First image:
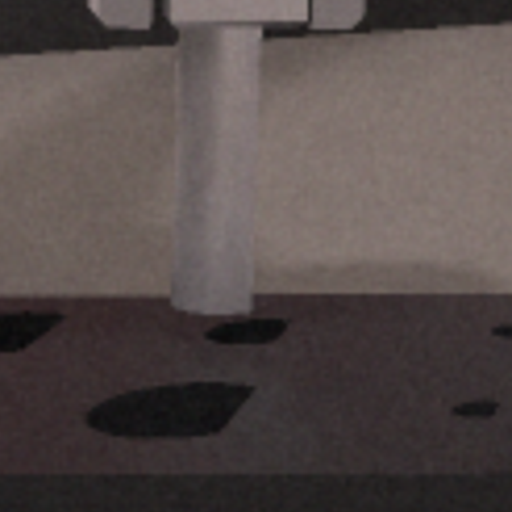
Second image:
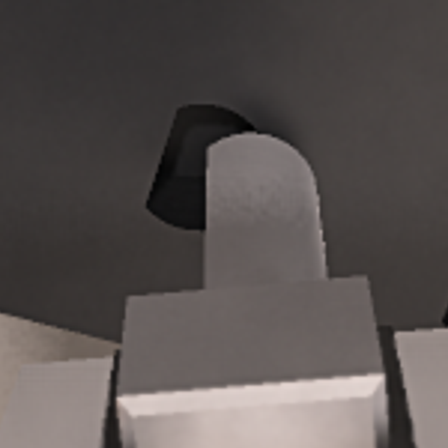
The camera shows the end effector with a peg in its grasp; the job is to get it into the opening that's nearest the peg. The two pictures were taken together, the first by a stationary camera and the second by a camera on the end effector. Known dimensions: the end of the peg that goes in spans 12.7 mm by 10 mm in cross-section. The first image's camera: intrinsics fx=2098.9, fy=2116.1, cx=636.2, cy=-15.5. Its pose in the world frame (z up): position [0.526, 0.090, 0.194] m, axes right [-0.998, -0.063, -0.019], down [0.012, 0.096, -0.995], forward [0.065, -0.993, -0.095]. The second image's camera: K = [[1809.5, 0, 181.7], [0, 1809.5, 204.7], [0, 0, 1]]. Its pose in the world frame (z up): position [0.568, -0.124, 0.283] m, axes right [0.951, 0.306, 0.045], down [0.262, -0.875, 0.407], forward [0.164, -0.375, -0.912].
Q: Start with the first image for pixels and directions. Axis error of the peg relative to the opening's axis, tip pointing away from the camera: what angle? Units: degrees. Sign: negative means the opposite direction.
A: 1

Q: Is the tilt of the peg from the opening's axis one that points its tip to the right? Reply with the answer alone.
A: No

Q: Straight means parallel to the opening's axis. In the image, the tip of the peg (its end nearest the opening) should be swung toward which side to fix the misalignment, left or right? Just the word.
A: right

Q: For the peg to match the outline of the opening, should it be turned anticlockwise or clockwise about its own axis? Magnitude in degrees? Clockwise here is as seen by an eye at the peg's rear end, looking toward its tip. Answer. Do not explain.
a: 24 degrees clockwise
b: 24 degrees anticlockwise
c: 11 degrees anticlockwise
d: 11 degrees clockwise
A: a

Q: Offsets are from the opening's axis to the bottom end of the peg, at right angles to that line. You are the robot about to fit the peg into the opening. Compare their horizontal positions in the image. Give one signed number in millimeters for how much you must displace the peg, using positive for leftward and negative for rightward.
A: -4.7 mm
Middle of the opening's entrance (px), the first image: (254, 331)
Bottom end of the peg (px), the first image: (218, 302)
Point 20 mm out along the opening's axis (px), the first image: (249, 185)
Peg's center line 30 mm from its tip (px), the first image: (225, 82)
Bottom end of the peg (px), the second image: (250, 195)
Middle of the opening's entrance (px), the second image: (200, 168)
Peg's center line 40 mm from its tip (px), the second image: (257, 395)
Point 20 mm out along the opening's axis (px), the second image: (212, 257)
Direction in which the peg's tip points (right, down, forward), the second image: [0.02, -0.38, 0.92]
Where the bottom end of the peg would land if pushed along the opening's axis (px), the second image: (246, 178)
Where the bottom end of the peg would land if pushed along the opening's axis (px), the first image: (219, 332)

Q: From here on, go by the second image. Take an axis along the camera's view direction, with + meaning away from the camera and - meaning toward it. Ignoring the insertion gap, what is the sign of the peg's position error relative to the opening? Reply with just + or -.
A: +

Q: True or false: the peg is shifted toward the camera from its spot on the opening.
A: False

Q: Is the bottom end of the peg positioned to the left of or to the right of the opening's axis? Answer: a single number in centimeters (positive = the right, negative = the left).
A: 0.44

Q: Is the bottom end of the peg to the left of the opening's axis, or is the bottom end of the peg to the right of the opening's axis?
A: Right
